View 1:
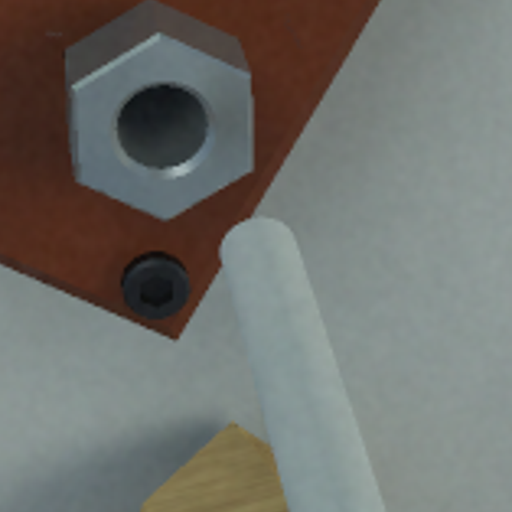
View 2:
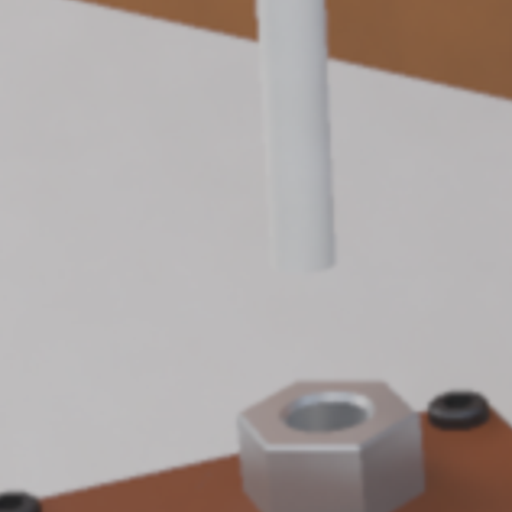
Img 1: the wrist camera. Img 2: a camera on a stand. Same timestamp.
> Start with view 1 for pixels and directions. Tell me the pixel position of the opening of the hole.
[163, 130]
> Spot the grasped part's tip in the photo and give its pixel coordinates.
[258, 250]
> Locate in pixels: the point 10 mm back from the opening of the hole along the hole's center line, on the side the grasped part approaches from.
[176, 183]
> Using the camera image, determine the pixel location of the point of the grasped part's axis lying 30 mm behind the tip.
[331, 492]
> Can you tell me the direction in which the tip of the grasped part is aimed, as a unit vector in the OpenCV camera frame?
[-0.04, -0.40, 0.92]
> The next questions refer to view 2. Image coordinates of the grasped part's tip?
[303, 263]
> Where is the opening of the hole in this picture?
[326, 412]
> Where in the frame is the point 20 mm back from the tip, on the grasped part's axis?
[293, 58]
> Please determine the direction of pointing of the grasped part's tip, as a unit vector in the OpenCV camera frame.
[0.05, 0.93, 0.36]
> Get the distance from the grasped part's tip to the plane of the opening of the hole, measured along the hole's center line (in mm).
11.9 mm
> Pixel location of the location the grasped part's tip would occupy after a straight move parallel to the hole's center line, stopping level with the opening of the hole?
[313, 377]
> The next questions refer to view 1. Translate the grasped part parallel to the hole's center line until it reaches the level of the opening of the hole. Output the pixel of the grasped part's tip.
[237, 184]
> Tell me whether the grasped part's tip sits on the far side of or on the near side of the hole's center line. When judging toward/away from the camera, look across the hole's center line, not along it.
Far side
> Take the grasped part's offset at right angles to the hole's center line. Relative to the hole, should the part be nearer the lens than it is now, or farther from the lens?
Nearer
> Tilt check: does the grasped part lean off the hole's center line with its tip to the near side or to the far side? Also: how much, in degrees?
Near side, 5°
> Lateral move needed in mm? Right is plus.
-4.9 mm
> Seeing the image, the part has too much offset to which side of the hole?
The right
